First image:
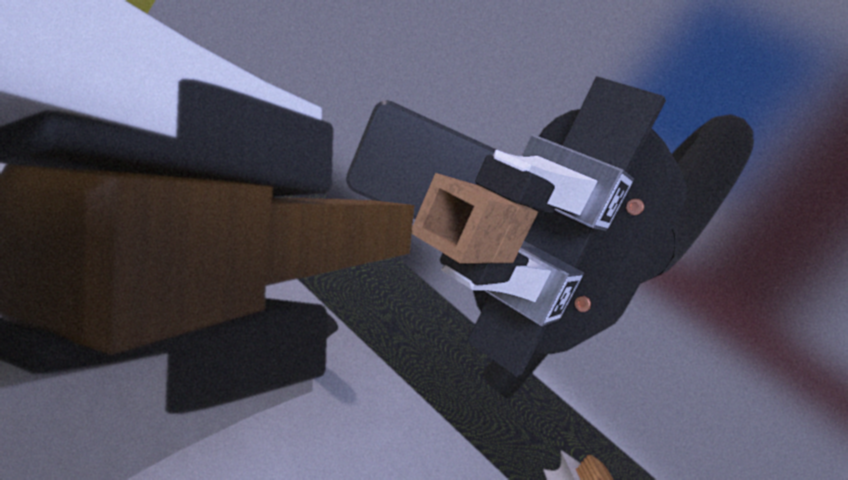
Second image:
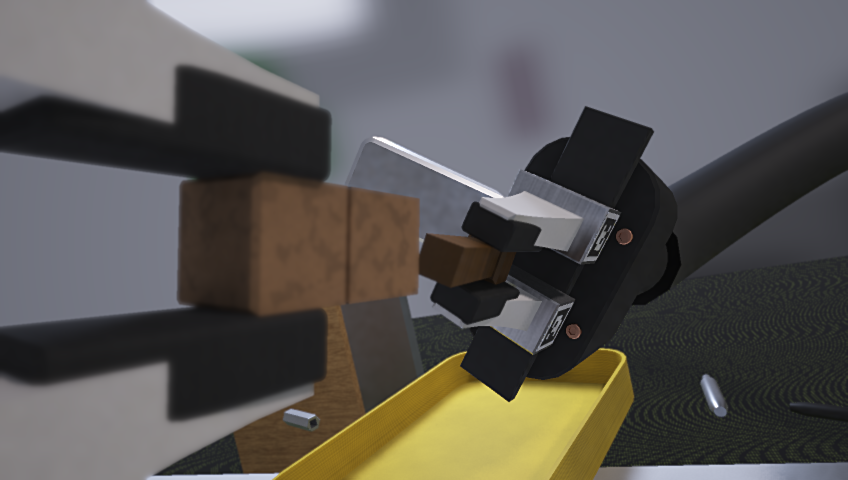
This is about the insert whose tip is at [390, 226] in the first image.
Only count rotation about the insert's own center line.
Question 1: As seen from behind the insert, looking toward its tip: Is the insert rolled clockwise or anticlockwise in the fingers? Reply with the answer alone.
Clockwise
